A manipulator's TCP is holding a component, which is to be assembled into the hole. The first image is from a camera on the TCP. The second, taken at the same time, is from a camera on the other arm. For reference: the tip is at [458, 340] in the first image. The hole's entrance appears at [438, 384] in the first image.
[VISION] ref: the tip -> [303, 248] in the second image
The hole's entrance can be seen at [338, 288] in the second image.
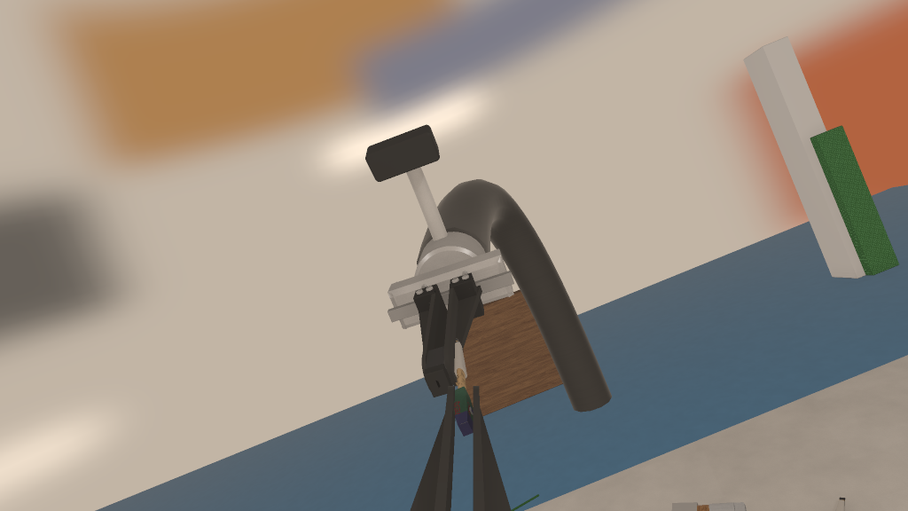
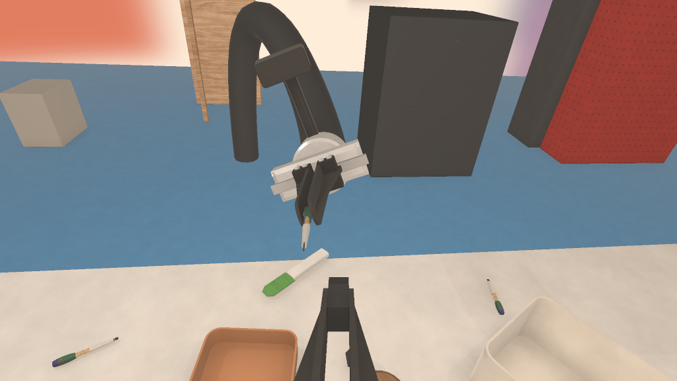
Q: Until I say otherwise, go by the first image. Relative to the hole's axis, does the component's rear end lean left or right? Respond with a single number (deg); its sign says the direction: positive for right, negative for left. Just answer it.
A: +4
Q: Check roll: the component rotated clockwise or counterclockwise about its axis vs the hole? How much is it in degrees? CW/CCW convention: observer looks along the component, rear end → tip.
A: Unclear from this view: probably between 7° clockwise and 28° counterclockwise. A closer look or another angle would help.
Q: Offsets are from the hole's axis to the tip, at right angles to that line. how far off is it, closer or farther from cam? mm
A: closer, 28 mm
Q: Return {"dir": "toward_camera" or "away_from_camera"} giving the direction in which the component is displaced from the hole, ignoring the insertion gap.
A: {"dir": "toward_camera"}
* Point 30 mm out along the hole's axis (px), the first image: [433, 420]
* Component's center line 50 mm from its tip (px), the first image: [463, 401]
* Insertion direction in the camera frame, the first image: [0.04, -0.30, 0.95]
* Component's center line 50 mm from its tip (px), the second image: [307, 217]
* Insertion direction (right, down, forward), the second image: [-0.02, 0.30, -0.96]
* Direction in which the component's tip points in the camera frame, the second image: [0.04, 0.26, -0.96]
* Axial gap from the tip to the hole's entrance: 0.003 m
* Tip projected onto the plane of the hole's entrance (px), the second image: [302, 251]
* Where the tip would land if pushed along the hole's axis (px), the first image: [458, 337]
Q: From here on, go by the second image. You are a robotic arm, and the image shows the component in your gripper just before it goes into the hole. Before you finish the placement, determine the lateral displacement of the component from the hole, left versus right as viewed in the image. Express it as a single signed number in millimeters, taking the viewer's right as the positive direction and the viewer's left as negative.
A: -22 mm
